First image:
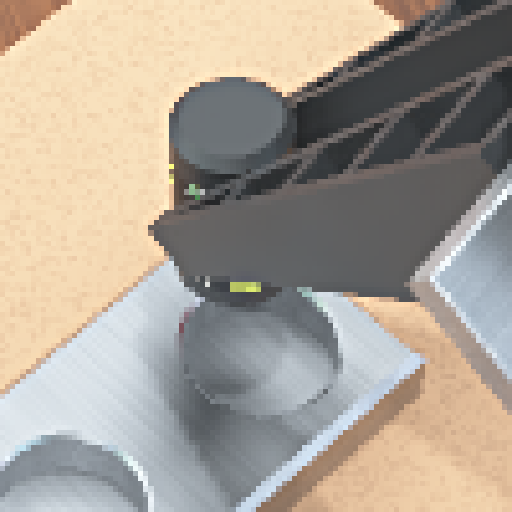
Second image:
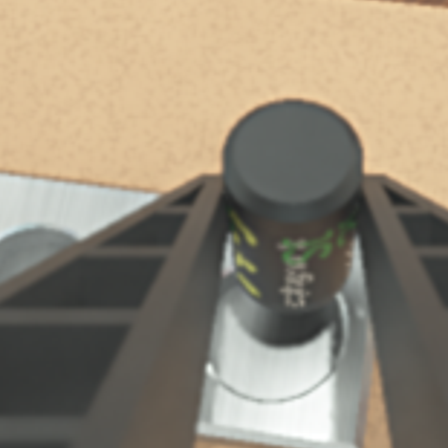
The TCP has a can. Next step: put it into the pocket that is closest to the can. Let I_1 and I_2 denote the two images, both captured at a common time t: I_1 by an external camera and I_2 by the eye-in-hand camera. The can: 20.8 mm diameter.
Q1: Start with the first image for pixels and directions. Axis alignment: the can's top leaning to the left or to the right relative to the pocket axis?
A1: Left
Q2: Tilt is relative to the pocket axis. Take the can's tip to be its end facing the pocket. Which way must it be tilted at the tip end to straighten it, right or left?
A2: left
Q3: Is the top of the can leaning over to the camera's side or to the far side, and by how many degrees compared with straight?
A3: To the far side, 5 degrees.
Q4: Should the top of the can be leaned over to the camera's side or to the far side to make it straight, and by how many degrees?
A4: To the camera's side, 5 degrees.
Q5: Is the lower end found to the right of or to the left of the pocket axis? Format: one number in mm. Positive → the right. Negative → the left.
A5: -5.2
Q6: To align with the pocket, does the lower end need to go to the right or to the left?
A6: Right
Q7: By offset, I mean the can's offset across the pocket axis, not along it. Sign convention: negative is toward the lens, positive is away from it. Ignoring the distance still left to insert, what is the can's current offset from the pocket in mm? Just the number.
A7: 7.8
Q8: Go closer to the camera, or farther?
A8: Closer.
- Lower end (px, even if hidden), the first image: (237, 264)
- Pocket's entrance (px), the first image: (260, 344)
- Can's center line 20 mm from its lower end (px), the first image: (234, 188)
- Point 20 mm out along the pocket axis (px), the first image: (267, 278)
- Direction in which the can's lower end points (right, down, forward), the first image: [0.09, 0.71, 0.69]
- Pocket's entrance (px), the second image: (271, 326)
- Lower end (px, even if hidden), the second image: (292, 262)
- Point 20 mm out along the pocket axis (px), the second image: (266, 295)
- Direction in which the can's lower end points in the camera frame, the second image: [0.00, 0.50, 0.87]
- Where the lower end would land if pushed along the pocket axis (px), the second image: (294, 281)
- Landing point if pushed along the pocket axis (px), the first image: (233, 302)
